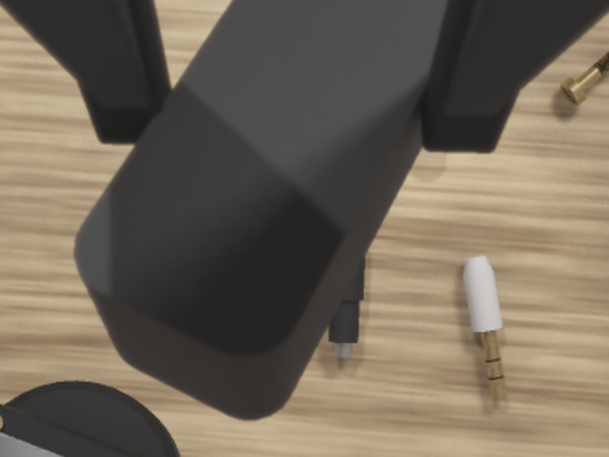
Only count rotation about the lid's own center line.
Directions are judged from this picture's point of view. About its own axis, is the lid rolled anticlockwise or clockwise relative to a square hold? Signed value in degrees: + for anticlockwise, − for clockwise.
-25
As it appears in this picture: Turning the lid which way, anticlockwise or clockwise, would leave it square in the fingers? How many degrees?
Anticlockwise, 25°
